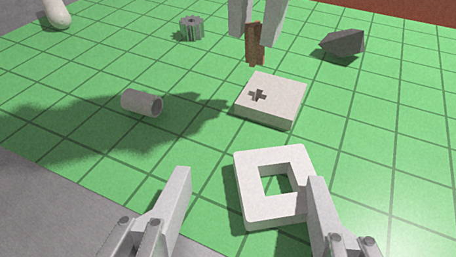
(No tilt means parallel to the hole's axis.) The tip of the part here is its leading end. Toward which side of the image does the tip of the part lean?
Right

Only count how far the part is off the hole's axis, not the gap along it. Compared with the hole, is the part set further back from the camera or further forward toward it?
Further back

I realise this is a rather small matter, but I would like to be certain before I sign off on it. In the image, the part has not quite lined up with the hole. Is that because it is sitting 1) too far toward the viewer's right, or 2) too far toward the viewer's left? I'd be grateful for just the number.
2

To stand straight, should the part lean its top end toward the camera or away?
toward

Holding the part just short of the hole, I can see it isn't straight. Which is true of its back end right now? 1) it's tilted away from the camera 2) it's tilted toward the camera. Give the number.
1
